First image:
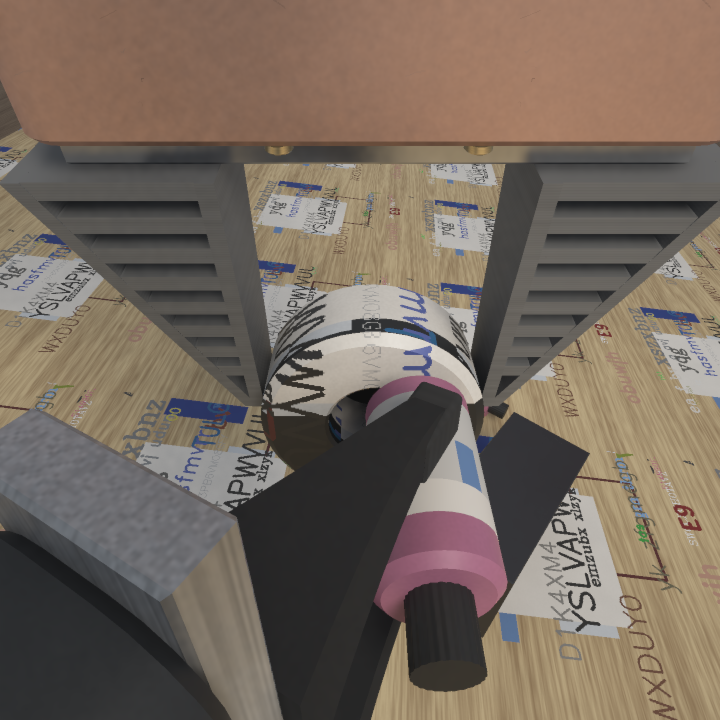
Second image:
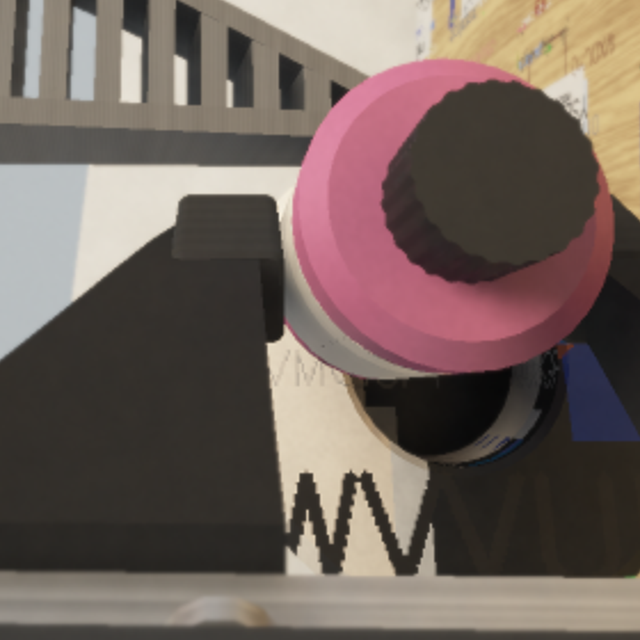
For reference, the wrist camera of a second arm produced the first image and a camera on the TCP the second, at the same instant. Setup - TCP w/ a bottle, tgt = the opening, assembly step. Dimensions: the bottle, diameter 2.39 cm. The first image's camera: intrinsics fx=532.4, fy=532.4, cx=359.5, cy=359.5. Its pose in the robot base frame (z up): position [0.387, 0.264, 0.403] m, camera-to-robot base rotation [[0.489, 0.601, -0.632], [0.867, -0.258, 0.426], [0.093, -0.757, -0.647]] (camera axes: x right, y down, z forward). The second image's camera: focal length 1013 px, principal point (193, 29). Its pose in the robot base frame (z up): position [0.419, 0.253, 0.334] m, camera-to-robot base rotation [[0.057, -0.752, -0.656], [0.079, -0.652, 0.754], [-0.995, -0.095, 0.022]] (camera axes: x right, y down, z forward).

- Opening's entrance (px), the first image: (377, 426)
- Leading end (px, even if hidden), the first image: (415, 408)
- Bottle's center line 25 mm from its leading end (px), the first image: (426, 494)
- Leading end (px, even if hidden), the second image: (370, 272)
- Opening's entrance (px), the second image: (453, 353)
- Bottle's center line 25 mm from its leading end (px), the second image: (408, 243)
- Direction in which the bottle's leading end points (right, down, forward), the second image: [0.02, 0.34, 0.94]
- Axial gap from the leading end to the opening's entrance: 3.4 mm
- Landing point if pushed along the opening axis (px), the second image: (366, 275)
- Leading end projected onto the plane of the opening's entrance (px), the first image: (414, 398)
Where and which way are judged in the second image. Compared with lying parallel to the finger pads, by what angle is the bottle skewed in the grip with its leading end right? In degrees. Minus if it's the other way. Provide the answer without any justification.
-1
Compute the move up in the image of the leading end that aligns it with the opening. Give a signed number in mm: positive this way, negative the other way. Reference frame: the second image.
-9.0
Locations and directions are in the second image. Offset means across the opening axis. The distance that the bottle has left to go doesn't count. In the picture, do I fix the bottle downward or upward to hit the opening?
Fix it downward in the picture.
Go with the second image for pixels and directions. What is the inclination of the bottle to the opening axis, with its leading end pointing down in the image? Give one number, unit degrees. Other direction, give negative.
0
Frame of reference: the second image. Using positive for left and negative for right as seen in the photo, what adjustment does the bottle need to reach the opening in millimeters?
-9.7 mm
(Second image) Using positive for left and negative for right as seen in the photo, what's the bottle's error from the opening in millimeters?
+9.7 mm
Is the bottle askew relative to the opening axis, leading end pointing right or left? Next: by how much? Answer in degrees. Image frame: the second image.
1° left
